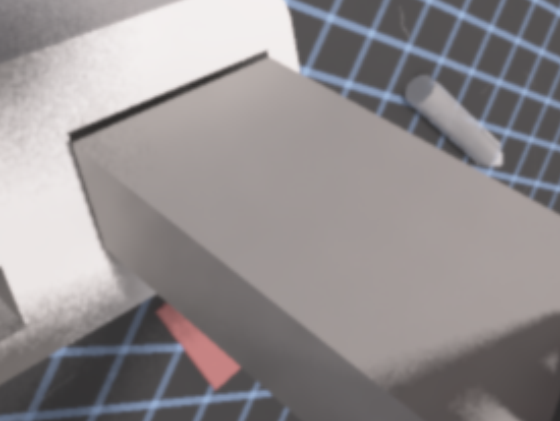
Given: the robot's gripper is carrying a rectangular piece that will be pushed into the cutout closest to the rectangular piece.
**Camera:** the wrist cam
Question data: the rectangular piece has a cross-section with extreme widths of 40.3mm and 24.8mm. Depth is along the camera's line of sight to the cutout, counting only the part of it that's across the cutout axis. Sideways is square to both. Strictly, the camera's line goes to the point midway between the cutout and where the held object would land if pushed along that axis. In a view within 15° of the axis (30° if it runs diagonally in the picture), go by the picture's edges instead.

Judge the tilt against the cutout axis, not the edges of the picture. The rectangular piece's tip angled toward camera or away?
toward

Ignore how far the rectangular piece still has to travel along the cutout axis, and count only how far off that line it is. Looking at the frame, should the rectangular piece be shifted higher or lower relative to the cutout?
Higher
